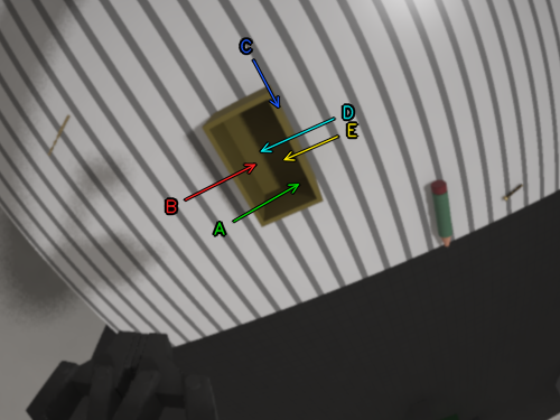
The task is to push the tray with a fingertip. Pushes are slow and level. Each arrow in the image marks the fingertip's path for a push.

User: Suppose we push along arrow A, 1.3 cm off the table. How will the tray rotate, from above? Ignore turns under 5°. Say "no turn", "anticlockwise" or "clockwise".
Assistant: anticlockwise
